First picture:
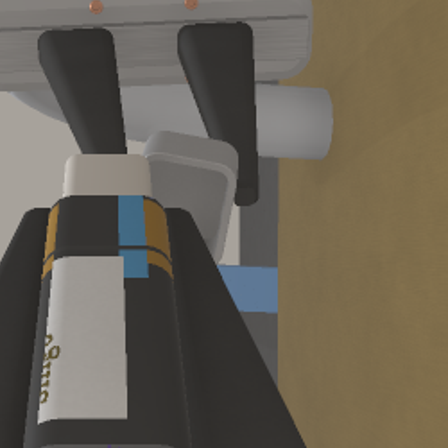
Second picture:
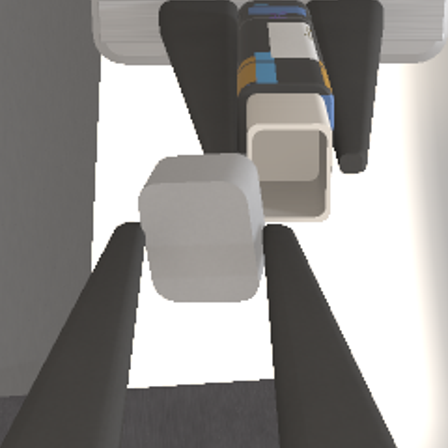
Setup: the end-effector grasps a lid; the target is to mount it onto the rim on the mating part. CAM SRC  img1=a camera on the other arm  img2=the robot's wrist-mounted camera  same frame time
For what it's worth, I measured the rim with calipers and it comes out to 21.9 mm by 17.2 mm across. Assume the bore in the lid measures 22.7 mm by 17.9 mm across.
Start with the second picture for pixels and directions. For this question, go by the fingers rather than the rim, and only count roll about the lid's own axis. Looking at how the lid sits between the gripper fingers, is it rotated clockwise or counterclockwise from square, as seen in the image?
Counterclockwise
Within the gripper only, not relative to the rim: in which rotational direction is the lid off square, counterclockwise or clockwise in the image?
Counterclockwise
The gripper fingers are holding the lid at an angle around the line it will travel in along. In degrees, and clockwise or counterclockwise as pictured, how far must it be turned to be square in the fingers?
9 degrees, clockwise
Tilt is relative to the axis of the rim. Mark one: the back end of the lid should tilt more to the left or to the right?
right
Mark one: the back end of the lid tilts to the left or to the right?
left
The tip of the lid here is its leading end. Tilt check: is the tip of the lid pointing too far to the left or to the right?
right
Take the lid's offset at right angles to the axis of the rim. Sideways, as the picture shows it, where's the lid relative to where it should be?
Too far left
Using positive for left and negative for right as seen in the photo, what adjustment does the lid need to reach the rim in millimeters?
-15.9 mm
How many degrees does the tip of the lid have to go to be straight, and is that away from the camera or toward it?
4°, away from the camera
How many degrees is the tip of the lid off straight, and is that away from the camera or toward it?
4°, toward the camera
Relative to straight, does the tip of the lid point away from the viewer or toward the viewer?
toward
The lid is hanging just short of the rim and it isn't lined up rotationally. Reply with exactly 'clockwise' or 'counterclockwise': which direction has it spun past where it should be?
counterclockwise
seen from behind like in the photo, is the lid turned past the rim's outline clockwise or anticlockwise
anticlockwise
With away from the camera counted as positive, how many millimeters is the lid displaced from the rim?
5.8 mm
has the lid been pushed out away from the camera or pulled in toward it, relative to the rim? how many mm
pushed out away from the camera, 5.8 mm
